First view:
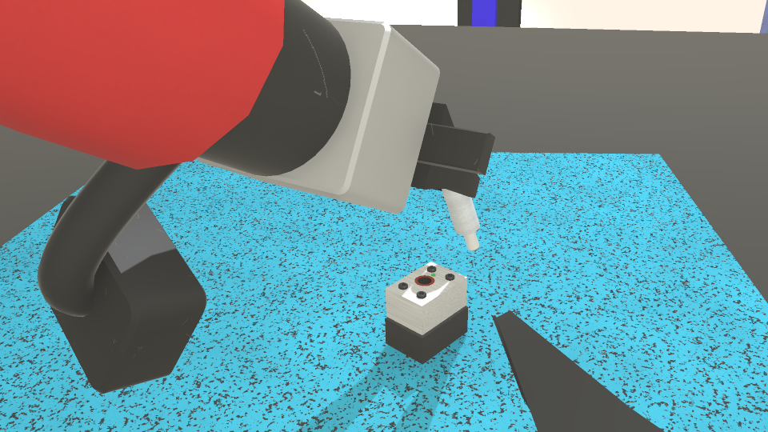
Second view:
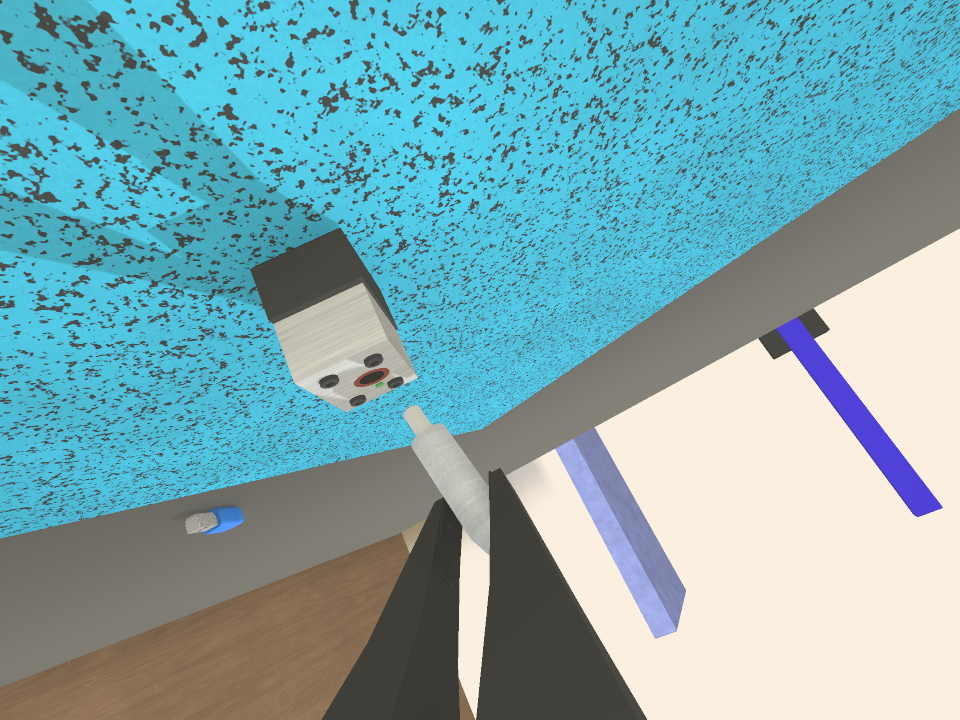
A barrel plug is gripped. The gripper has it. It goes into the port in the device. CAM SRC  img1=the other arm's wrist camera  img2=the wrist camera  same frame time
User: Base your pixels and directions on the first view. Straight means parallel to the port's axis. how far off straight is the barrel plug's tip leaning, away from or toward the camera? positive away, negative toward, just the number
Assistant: +3°
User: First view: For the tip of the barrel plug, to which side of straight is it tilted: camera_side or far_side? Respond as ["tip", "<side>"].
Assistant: ["tip", "far_side"]
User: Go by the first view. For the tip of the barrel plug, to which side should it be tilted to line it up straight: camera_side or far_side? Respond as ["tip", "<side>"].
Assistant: ["tip", "camera_side"]
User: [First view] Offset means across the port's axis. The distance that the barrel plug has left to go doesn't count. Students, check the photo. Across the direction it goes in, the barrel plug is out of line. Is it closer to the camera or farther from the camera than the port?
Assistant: Farther
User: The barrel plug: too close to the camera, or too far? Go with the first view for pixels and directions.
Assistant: Too far
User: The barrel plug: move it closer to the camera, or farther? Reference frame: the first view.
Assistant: Closer
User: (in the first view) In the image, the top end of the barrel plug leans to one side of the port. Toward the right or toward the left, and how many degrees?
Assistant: Toward the left, 17°
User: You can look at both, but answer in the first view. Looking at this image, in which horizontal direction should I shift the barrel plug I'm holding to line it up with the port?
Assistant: To the left.
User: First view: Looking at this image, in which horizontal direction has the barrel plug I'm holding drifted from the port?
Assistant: To the right.
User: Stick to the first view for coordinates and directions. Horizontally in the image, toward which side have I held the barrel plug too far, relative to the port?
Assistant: The right.
